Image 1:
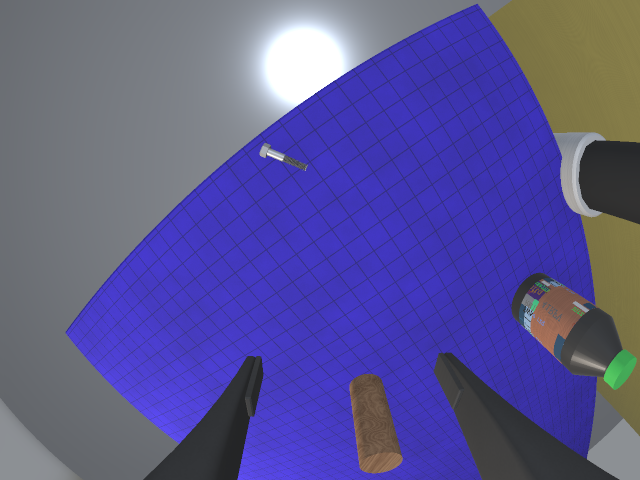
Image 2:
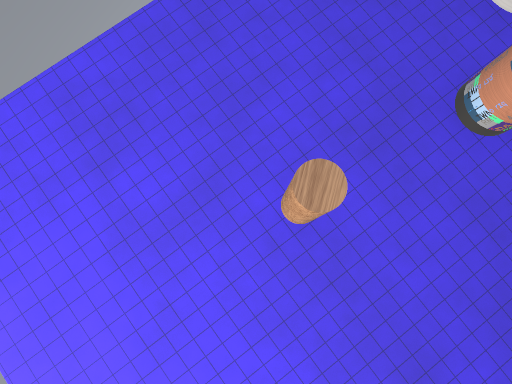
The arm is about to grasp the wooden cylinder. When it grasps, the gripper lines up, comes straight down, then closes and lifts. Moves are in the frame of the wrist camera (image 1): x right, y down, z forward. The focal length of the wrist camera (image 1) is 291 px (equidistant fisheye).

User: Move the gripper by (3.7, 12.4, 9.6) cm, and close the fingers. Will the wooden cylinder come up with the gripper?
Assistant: Yes

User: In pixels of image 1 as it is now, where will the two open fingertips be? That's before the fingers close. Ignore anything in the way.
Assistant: (337, 445) and (417, 439)
